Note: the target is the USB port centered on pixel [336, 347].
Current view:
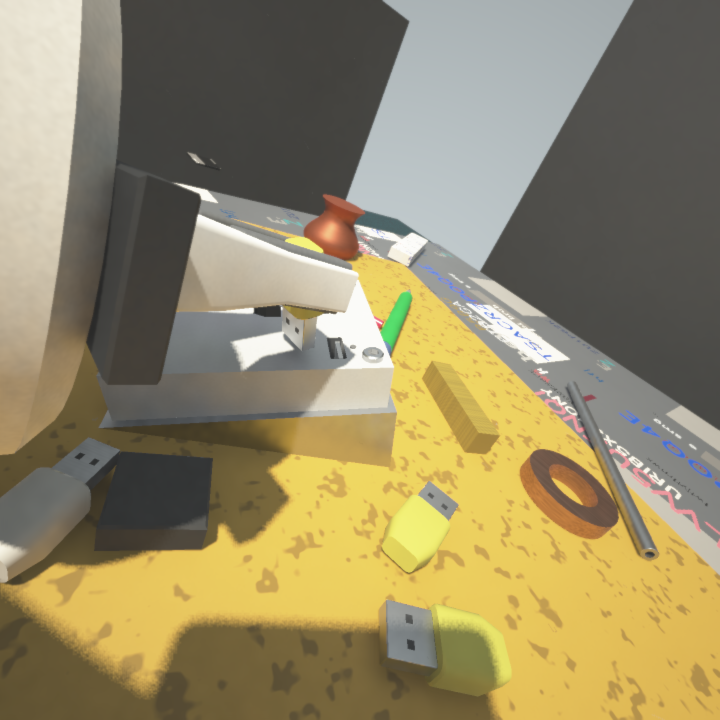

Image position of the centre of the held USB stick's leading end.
(297, 339)
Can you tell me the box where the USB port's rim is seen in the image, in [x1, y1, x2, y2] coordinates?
[326, 337, 347, 359]
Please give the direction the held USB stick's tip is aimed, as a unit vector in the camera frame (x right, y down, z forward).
[-0.16, 0.78, 0.61]
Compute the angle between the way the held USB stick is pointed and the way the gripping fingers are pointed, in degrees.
68
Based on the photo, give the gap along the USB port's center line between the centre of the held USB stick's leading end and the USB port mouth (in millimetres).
3.1
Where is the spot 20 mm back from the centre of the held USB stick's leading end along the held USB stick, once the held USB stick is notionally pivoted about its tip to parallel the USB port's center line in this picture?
(297, 277)
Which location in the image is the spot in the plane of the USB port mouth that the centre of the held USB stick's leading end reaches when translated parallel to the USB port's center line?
(297, 347)
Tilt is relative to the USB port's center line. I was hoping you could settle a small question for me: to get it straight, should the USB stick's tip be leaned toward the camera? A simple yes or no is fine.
Yes
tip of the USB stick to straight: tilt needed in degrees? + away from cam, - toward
-5°
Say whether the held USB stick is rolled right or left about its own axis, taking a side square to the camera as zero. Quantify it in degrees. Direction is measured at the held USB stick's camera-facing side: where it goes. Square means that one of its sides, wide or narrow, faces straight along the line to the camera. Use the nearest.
34 degrees right
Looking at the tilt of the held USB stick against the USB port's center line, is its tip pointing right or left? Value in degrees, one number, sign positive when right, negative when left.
-3
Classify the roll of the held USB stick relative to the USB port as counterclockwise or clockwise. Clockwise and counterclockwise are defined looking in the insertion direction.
Counterclockwise
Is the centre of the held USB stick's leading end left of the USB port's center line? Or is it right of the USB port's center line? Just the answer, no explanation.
Left
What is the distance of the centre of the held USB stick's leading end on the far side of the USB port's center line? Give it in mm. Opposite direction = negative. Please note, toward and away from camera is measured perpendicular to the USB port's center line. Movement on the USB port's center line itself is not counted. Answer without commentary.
-0.7
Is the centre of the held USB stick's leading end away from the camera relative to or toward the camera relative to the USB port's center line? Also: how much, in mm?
0.7 mm toward
